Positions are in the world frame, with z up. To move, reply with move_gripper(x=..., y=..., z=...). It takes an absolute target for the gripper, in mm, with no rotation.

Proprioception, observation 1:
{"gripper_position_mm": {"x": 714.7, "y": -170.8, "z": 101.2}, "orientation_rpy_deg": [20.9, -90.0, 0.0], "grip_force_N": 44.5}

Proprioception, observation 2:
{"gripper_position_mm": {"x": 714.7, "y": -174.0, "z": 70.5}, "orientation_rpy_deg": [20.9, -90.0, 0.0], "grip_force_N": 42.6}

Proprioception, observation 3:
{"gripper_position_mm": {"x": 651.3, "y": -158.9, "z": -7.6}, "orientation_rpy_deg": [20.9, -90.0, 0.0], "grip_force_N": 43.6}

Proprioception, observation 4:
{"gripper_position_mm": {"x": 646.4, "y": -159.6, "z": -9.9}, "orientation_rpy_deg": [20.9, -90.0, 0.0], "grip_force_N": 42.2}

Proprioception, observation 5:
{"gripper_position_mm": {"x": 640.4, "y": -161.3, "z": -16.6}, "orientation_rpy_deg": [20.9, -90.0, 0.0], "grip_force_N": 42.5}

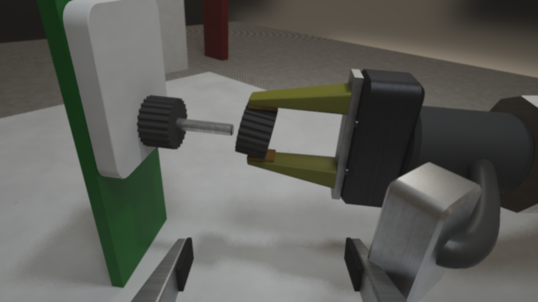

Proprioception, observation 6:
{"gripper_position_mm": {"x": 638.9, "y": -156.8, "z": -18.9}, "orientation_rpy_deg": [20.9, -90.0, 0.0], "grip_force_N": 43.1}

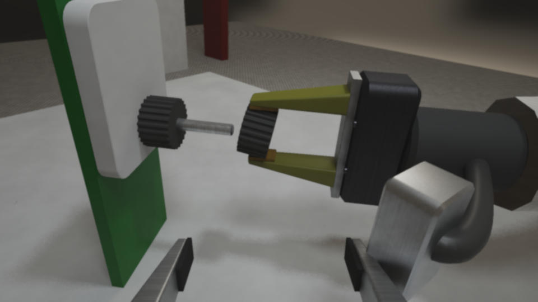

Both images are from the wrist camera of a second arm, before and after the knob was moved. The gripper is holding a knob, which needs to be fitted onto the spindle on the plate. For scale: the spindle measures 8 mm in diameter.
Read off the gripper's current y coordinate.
-156.8
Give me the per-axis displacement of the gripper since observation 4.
{"x": -7.5, "y": 2.8, "z": -9.0}
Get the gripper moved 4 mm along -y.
move_gripper(x=638.9, y=-160.8, z=-18.9)
